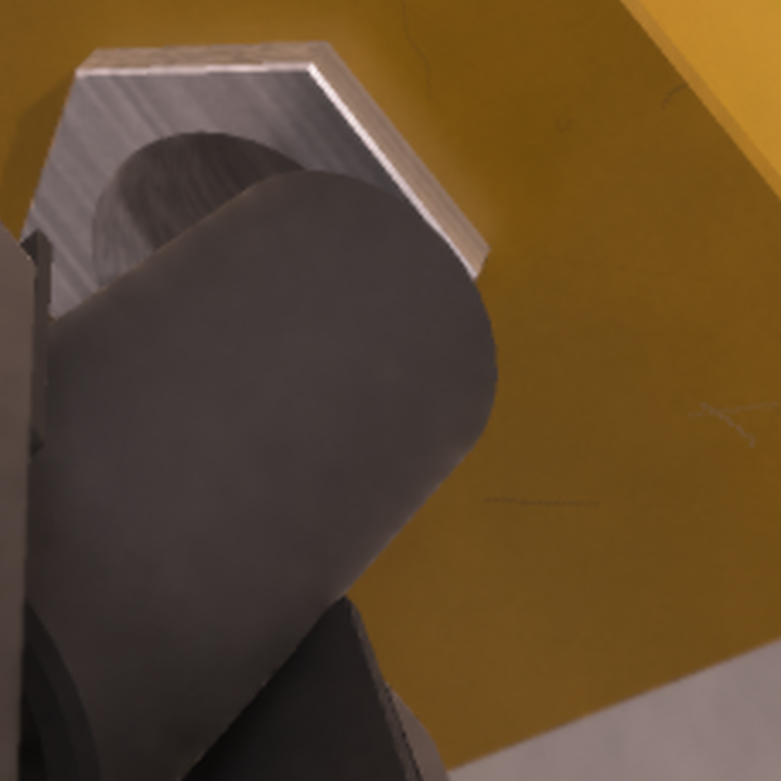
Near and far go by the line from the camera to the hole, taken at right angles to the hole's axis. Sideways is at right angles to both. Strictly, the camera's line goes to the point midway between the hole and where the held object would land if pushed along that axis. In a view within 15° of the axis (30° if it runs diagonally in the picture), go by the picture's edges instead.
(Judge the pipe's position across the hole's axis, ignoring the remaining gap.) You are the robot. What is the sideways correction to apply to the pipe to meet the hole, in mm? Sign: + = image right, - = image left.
-9.2 mm
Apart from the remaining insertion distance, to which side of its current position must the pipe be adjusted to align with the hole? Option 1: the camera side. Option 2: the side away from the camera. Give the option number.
2
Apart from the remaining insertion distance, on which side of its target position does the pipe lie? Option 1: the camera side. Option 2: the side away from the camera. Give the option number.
1
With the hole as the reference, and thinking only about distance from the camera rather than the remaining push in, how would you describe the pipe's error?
Closer to the camera than the target
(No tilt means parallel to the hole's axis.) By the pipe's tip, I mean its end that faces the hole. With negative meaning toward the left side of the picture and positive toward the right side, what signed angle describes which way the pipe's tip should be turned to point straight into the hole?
-12°
